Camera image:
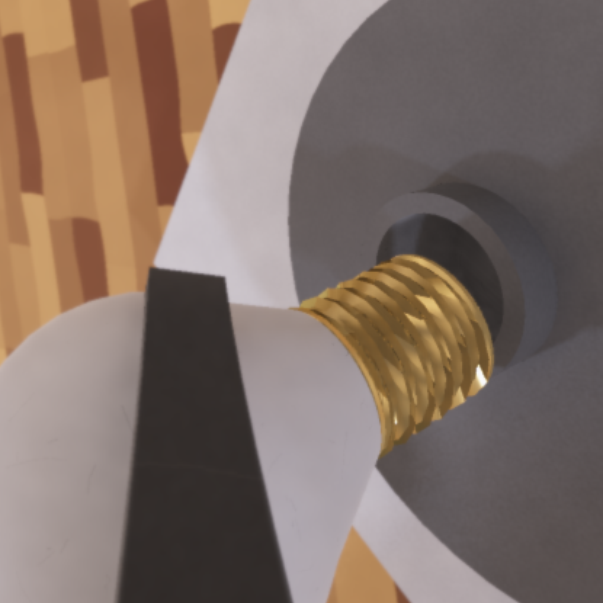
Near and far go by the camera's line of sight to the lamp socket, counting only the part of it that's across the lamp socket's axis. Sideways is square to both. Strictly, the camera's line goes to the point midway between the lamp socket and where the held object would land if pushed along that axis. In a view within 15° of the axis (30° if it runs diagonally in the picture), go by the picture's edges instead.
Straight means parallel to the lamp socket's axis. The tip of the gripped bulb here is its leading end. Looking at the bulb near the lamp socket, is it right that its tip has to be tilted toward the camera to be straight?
No

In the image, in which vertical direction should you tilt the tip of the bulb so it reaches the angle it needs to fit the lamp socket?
Down

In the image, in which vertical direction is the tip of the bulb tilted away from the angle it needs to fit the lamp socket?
Up

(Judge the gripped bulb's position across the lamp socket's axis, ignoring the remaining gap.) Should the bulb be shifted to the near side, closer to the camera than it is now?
No

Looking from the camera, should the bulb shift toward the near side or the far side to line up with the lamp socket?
Far side

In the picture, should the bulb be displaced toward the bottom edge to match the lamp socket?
No

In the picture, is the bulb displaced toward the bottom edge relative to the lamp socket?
Yes

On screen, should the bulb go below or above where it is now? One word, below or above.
above
